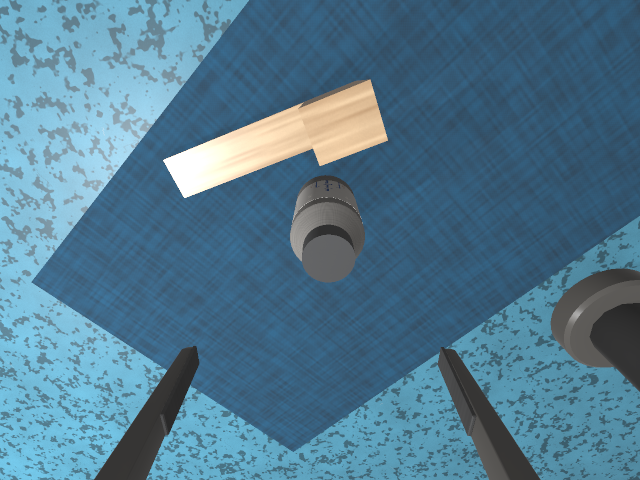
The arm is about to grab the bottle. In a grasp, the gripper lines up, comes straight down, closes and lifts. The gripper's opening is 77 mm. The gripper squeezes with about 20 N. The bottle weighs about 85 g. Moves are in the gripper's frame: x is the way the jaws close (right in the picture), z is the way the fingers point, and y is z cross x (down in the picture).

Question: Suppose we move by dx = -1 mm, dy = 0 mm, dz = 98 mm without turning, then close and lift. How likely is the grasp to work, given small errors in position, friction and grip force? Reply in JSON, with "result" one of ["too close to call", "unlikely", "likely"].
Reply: {"result": "likely"}

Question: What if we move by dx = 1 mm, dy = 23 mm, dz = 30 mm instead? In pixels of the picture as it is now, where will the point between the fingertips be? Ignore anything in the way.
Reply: (321, 345)

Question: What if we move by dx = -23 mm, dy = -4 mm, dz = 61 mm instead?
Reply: (270, 256)
